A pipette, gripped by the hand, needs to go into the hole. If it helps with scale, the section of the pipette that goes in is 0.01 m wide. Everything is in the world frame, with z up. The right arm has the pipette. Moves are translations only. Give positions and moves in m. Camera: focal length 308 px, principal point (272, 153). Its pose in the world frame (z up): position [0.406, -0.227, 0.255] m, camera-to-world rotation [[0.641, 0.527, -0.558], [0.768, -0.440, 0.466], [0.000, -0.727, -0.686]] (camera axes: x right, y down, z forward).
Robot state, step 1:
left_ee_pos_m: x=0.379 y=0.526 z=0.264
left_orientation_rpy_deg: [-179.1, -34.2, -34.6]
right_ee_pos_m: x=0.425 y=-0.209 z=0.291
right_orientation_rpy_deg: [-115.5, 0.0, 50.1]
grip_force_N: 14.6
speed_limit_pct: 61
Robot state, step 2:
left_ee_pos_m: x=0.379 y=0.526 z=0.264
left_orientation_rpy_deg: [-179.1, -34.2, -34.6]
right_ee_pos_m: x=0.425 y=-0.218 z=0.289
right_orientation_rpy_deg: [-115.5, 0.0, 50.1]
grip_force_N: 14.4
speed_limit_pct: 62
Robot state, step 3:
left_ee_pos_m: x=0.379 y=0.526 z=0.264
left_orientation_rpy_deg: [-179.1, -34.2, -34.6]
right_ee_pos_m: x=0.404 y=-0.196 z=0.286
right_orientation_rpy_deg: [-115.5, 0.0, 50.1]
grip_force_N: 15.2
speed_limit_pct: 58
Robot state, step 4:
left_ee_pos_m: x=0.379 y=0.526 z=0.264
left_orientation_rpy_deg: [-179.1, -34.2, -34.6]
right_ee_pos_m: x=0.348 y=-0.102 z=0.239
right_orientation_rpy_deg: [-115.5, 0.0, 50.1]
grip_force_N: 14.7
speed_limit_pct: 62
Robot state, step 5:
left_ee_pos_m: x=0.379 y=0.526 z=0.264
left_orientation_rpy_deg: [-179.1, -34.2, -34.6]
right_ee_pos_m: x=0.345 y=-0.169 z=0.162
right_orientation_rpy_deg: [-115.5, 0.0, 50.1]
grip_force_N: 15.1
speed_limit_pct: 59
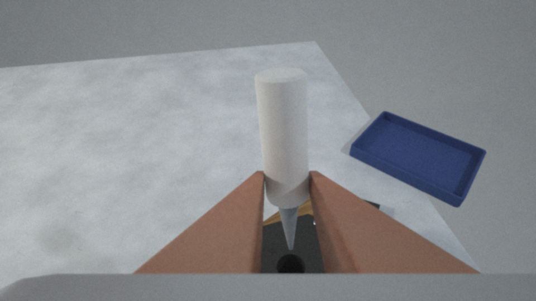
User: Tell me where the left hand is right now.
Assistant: x=0.379 y=0.526 z=0.264
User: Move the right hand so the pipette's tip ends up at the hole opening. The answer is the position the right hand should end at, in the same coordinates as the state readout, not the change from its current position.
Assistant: x=0.349 y=-0.172 z=0.154
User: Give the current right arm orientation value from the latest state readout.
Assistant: [-115.5, 0.0, 50.1]
